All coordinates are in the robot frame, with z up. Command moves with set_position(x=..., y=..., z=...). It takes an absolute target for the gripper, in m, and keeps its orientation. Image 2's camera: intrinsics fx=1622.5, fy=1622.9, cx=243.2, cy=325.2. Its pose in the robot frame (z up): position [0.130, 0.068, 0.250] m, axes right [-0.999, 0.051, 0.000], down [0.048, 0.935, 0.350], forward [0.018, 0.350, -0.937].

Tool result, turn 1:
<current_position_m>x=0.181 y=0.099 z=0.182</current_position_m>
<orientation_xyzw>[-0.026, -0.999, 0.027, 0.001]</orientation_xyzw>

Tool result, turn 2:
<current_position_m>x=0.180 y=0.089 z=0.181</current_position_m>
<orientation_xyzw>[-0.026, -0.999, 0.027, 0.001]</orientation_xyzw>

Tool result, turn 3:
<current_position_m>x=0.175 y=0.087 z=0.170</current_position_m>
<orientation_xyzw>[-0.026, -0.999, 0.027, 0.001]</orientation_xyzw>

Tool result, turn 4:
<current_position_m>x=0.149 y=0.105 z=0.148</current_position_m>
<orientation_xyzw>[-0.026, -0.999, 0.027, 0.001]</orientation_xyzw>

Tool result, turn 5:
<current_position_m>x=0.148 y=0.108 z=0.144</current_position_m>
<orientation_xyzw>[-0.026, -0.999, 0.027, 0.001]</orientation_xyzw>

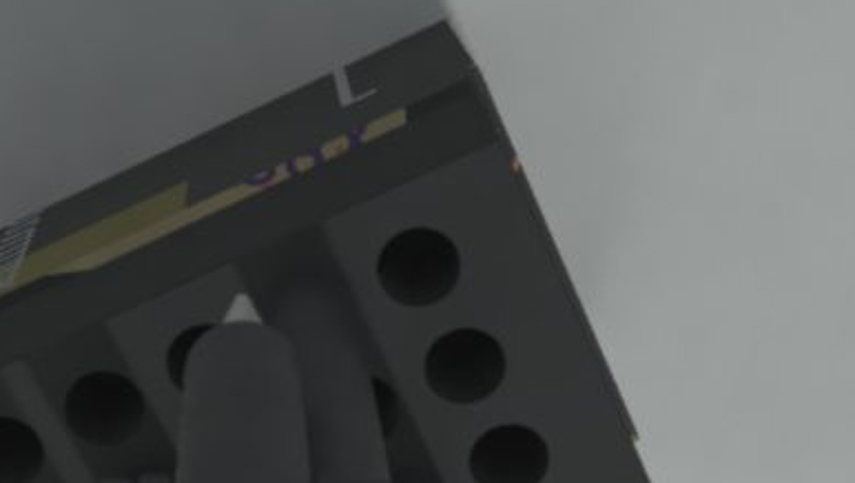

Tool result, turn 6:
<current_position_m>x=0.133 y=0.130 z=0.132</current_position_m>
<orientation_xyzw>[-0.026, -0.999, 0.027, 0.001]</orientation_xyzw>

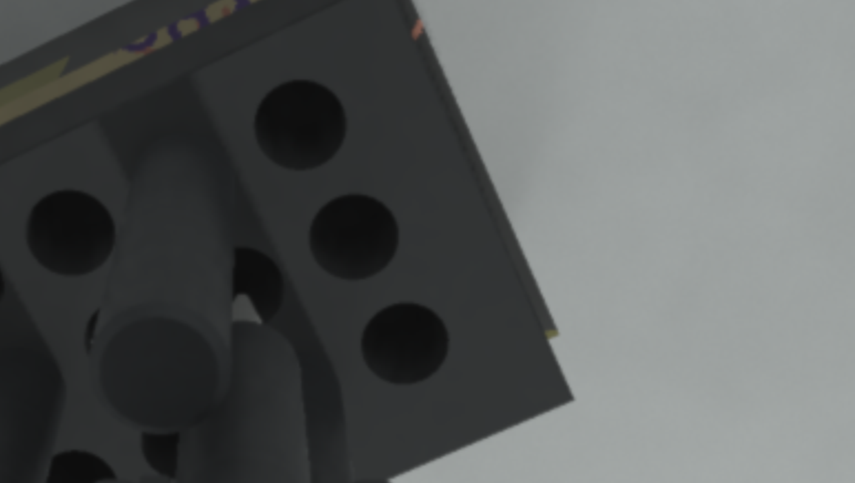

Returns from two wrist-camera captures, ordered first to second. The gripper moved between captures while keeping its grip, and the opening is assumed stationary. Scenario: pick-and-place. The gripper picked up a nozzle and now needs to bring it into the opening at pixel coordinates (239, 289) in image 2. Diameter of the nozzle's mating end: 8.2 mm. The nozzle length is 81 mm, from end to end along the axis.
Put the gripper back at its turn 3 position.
set_position(x=0.175, y=0.087, z=0.170)
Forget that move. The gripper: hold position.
set_position(x=0.133, y=0.130, z=0.132)
